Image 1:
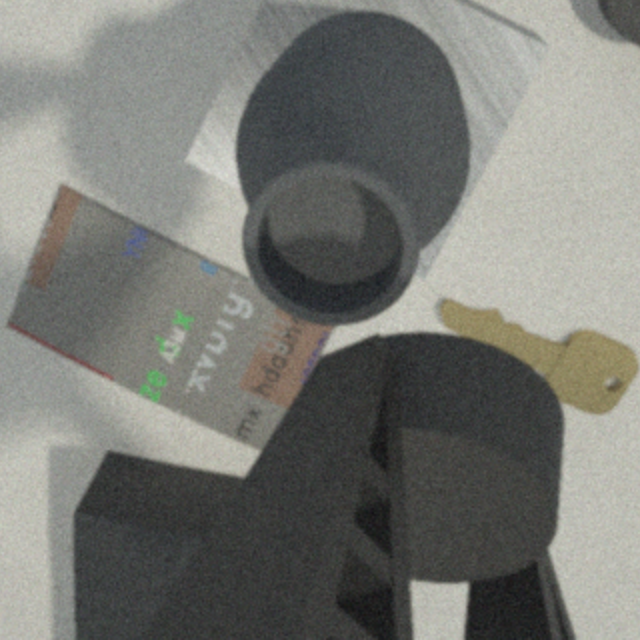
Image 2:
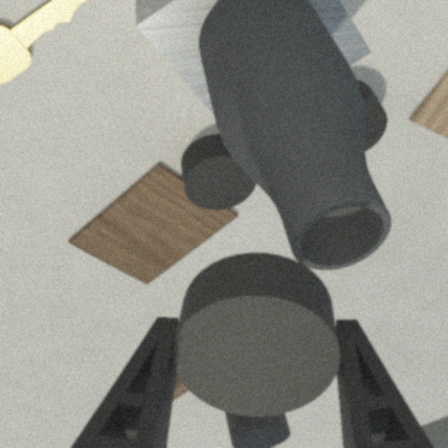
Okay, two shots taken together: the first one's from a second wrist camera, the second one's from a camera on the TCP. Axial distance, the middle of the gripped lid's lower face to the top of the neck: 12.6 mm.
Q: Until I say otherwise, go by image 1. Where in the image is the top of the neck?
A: x=329, y=246
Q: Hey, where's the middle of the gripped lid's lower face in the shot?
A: x=439, y=416
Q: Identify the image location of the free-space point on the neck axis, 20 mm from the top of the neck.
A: x=313, y=314
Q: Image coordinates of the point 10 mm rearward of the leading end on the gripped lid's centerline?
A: x=425, y=488
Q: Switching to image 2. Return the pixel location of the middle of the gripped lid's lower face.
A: x=257, y=313
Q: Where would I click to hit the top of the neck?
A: x=342, y=237
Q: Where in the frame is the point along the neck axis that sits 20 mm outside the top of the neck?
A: x=376, y=317
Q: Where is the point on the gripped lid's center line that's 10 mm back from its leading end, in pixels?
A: x=256, y=348
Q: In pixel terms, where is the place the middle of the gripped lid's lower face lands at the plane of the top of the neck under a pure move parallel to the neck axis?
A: x=244, y=262
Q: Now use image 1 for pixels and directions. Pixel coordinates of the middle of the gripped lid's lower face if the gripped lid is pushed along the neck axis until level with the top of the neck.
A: x=437, y=366
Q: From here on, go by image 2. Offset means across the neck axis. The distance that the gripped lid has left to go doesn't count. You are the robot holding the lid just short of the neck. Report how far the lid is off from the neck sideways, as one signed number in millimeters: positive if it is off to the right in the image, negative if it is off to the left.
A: -19.6 mm
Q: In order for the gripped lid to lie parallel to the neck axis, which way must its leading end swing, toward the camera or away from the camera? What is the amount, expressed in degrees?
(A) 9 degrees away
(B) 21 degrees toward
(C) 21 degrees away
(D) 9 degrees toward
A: B
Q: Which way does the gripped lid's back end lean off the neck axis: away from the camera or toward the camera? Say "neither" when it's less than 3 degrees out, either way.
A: toward
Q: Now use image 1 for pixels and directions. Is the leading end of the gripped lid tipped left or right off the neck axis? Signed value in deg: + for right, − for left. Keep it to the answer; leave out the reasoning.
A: 8
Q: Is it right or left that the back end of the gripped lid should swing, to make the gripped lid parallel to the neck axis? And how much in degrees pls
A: 8 degrees right
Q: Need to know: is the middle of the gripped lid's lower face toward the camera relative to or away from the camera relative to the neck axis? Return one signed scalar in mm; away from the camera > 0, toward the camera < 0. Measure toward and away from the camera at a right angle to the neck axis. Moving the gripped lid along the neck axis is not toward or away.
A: 14.4
